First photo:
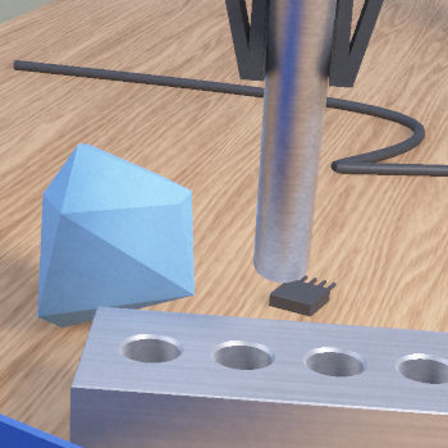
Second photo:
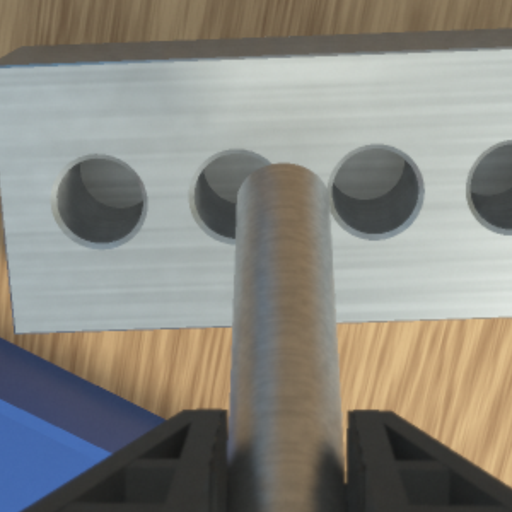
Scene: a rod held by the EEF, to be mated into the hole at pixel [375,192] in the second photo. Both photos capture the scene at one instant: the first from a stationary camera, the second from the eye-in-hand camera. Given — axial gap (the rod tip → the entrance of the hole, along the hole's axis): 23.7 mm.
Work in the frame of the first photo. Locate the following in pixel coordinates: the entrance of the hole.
(335, 361)
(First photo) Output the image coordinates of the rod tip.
(281, 263)
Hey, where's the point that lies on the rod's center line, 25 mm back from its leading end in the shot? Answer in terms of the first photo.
(287, 186)
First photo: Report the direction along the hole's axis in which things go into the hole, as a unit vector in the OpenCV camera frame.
[-0.06, 0.94, 0.35]
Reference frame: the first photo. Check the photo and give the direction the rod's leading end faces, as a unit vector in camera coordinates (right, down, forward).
[-0.04, 0.74, 0.67]
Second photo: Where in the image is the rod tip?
(283, 202)
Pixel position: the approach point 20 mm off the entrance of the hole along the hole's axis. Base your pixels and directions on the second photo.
(384, 220)
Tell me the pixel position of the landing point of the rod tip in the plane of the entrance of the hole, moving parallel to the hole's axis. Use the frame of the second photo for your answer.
(283, 171)
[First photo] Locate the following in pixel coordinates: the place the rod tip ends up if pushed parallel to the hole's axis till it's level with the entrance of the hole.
(274, 350)
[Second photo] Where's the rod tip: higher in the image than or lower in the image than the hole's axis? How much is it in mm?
3.5 mm higher
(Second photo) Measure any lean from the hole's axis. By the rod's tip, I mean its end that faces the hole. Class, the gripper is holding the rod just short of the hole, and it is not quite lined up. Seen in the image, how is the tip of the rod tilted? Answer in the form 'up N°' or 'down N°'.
up 21.9°
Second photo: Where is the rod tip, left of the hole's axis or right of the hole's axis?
left
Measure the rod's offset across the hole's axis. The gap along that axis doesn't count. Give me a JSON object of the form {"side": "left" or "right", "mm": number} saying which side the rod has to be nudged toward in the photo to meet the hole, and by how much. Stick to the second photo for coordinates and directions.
{"side": "right", "mm": 15.3}
